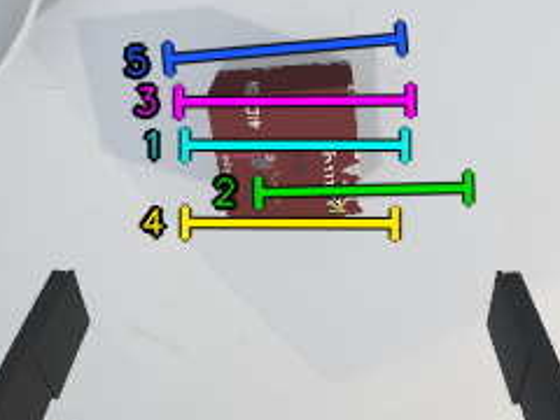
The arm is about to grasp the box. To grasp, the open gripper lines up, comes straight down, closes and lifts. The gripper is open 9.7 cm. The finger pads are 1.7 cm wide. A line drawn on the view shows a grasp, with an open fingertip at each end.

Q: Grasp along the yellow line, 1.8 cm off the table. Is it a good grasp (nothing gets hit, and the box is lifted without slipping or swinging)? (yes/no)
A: no
